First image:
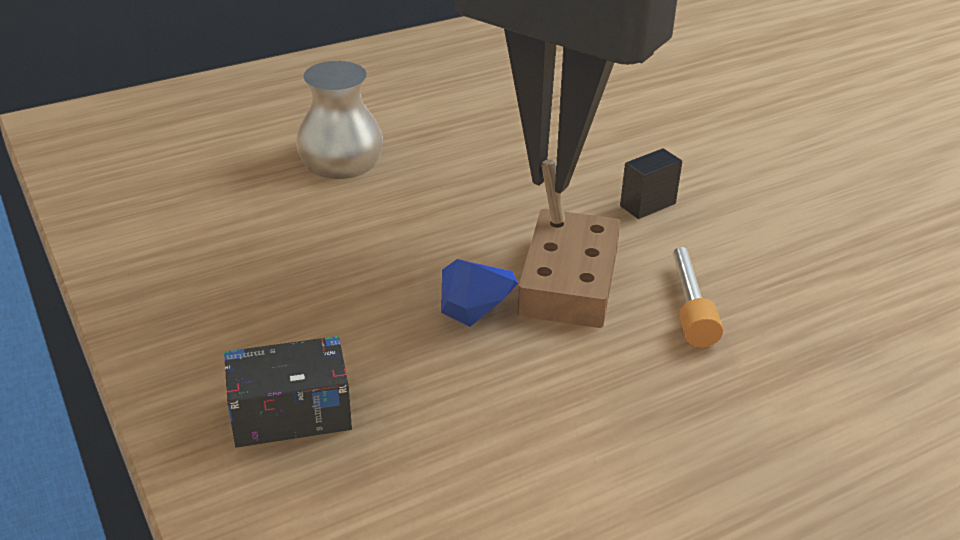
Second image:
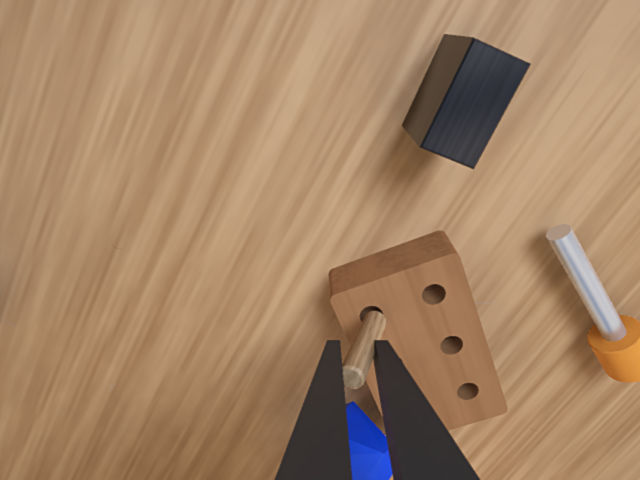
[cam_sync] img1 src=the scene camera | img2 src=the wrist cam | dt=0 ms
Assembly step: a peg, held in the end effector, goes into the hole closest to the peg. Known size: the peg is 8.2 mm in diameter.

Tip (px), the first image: (558, 221)
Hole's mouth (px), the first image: (556, 223)
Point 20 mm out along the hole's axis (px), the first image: (558, 195)
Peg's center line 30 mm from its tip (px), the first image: (550, 175)
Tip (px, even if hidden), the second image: (375, 319)
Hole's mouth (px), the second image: (371, 315)
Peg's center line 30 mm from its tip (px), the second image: (357, 363)
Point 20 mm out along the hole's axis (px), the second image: (377, 348)
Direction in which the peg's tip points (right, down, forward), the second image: [0.29, -0.31, 0.90]
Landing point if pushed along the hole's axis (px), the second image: (374, 316)
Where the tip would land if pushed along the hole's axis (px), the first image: (558, 224)

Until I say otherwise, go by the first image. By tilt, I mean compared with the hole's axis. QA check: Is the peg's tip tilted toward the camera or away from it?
The tip is tilted 13° toward the camera.

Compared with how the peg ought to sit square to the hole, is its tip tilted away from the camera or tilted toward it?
Toward it

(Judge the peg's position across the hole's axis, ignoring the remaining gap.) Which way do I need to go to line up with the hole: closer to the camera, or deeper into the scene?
Deeper into the scene.

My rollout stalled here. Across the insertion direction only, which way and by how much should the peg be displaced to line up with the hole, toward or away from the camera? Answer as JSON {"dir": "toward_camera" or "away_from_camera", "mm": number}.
{"dir": "away_from_camera", "mm": 1}

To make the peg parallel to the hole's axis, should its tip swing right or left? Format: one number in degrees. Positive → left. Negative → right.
13

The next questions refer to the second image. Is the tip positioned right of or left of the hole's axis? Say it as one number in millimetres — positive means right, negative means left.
1

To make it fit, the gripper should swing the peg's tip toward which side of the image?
Left

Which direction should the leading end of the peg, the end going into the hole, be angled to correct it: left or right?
left
